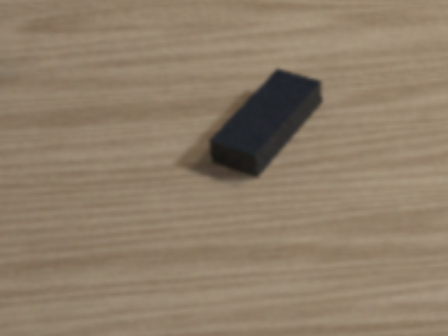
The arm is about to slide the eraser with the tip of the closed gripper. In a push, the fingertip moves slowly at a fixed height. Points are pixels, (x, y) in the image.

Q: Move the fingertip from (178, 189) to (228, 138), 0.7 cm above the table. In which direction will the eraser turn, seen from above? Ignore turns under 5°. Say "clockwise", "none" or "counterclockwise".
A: clockwise
